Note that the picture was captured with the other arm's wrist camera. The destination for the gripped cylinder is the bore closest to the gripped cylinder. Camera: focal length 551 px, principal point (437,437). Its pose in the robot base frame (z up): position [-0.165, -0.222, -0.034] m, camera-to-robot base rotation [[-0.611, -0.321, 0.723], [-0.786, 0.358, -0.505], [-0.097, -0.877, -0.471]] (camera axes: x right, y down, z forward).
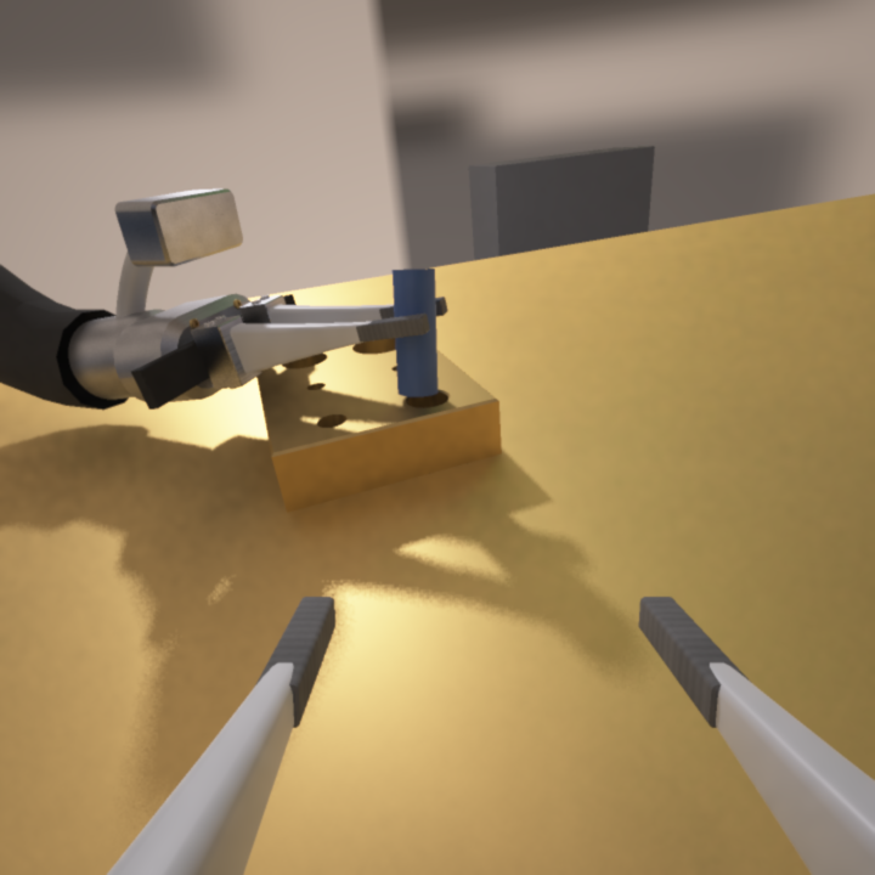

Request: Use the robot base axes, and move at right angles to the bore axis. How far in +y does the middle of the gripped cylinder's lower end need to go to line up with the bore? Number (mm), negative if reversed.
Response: -3
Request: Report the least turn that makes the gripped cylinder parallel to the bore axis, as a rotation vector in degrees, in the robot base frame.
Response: [-10, -6, 0]
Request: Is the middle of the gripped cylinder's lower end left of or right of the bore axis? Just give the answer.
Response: left
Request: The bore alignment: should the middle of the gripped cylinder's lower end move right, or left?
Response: right
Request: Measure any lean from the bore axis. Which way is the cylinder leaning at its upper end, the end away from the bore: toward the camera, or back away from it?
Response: Back away from it
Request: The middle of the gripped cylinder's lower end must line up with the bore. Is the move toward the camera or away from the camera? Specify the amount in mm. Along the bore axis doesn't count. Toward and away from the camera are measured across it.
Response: 2 mm toward
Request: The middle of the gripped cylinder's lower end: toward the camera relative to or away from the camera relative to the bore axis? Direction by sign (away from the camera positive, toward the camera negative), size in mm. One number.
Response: 2
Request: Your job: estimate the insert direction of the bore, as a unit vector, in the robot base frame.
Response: [0.00, 0.00, -1.00]
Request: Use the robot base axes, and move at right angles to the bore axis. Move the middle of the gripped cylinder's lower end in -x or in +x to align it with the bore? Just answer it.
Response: -x
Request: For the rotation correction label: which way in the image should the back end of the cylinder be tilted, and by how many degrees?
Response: Left, 4.8°
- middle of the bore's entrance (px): (427,398)
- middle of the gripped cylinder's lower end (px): (418,392)
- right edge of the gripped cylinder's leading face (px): (438,391)
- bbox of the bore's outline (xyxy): [407, 389, 448, 407]
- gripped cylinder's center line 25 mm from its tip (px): (416,337)
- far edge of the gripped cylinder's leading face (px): (417,388)
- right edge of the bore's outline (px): (448,395)
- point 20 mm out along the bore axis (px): (423,357)
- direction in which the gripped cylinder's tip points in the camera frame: [0.02, 0.96, 0.29]
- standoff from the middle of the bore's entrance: 3 mm
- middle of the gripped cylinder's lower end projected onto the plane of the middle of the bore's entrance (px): (418,397)
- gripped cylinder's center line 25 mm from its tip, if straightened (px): (411,340)
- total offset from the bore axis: 5 mm
